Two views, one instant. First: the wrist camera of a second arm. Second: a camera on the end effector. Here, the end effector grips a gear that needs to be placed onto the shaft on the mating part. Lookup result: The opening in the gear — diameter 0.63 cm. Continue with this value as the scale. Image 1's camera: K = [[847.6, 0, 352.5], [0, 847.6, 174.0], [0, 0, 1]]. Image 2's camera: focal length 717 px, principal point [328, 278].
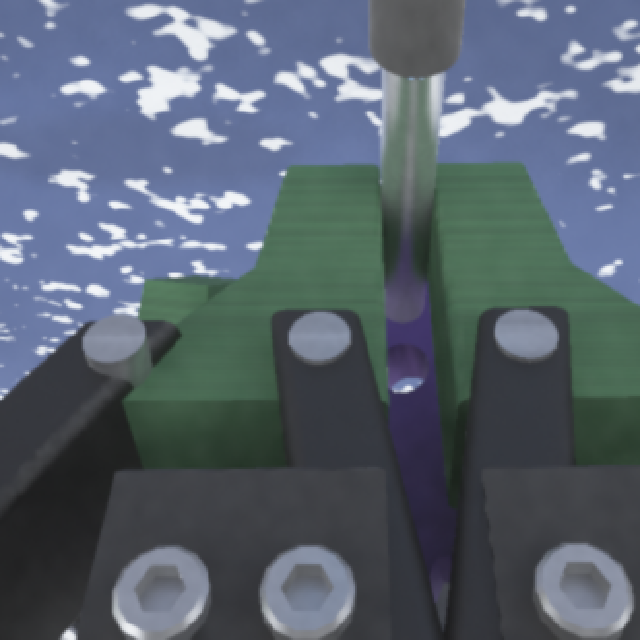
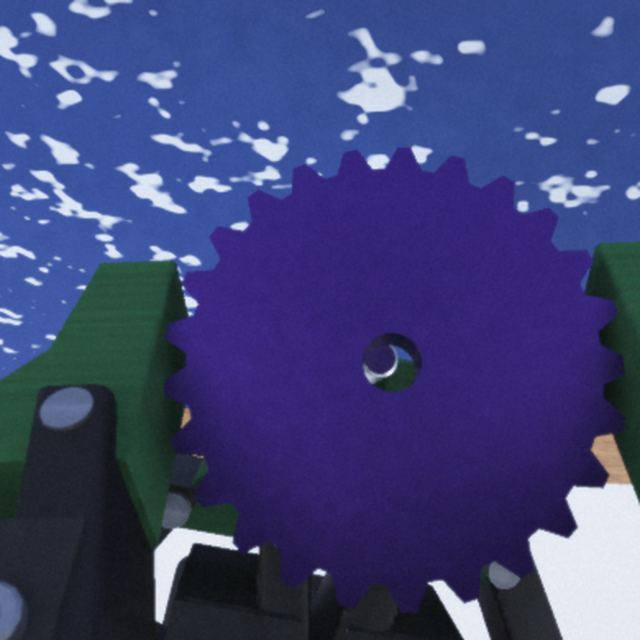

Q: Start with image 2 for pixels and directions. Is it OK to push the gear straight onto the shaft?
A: No. Tilt the gear's back end 9 degrees to the right, pivoting on its leading end. Shift the gear 0.8 mm to the right and 2.8 mm toward the top of the picture. Then push it straight on.
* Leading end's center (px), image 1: [402, 367]
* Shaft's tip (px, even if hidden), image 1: [401, 304]
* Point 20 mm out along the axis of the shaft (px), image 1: [397, 384]
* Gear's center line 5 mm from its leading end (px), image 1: [407, 386]
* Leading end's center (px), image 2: [388, 371]
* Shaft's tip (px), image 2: [379, 358]
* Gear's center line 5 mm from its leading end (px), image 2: [390, 366]
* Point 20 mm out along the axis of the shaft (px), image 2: [415, 333]
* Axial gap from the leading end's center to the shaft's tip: 9.4 mm
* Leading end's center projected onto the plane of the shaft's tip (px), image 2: [374, 379]
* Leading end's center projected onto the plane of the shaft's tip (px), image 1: [405, 327]
